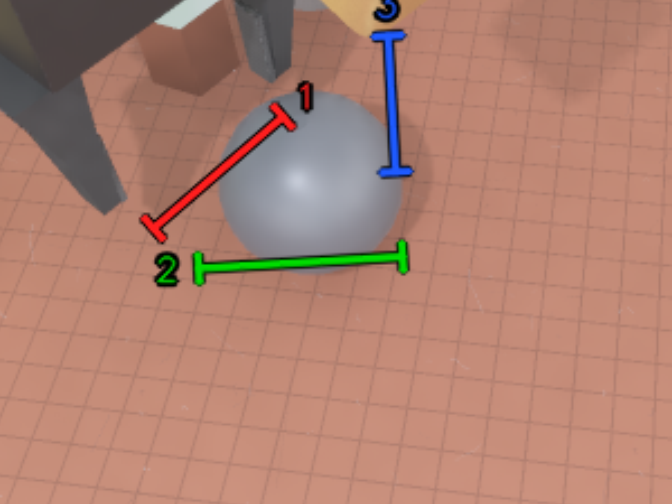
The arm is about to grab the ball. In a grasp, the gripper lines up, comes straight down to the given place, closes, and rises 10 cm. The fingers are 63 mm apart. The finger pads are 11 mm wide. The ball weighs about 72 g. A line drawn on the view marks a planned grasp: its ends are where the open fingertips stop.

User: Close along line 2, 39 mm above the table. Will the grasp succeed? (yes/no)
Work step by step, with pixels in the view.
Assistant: Open fingertips: (198, 268) and (402, 256)
Way in: clear.
Between the pads: nothing. They close 3 mm to the side of it.
Answer: no
